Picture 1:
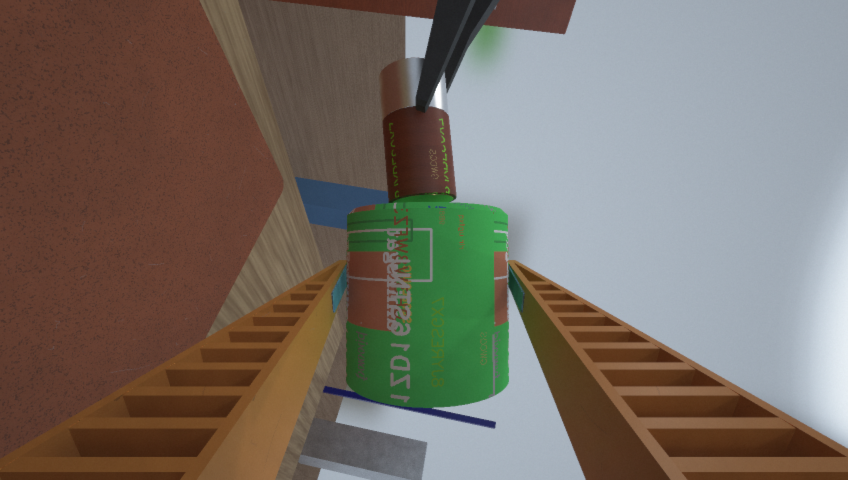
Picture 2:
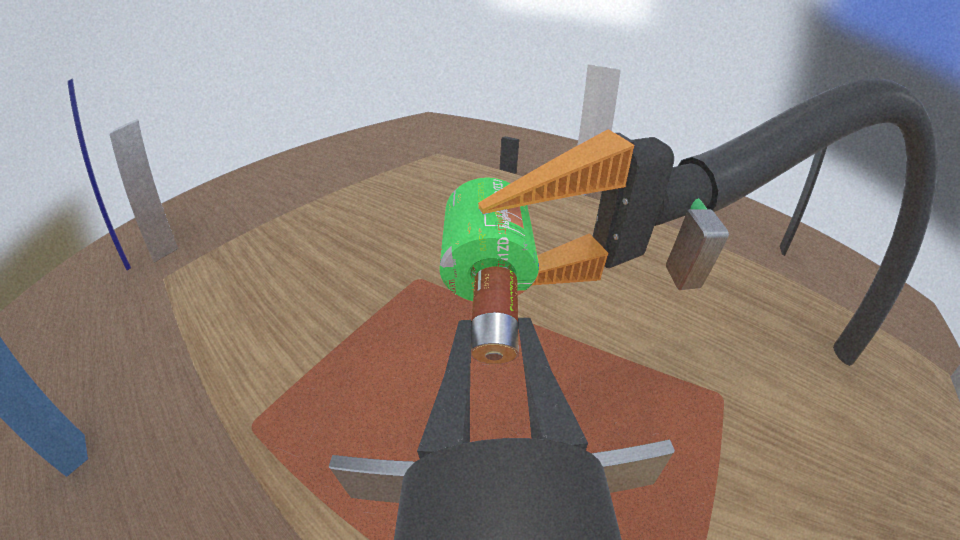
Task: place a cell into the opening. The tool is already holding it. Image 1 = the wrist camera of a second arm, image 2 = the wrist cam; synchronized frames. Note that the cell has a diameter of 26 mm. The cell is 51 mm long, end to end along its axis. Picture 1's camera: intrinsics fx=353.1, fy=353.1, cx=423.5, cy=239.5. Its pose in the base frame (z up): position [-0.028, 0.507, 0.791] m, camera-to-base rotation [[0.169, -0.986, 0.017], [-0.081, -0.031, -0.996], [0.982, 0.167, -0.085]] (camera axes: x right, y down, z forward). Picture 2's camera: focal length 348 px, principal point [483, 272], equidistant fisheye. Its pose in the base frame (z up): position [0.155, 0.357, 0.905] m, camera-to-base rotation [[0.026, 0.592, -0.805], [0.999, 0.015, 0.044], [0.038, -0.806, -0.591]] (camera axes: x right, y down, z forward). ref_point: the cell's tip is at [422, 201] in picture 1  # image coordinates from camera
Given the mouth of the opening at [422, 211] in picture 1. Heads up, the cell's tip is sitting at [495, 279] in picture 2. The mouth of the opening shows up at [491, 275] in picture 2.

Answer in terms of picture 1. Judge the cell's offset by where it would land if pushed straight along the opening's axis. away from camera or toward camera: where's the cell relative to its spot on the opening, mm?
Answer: toward camera, 2.3 mm
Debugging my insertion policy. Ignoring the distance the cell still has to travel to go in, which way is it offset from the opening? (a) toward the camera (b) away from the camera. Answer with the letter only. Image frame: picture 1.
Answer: a
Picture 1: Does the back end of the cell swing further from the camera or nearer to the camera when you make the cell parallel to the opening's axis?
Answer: Nearer
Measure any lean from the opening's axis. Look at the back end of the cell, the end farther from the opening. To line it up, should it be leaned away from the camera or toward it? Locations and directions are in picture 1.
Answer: Toward it
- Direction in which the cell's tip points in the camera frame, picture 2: [0.04, -0.78, 0.63]
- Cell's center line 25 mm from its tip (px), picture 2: [495, 314]
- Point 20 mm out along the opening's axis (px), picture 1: [422, 160]
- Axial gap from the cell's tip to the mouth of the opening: 3.6 mm
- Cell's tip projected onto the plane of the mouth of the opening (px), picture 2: [495, 275]
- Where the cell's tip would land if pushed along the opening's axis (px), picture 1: [422, 210]
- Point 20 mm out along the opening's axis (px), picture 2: [493, 300]
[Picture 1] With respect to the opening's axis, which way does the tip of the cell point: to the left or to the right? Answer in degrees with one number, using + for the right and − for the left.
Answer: 5
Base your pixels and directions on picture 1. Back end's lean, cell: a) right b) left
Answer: b
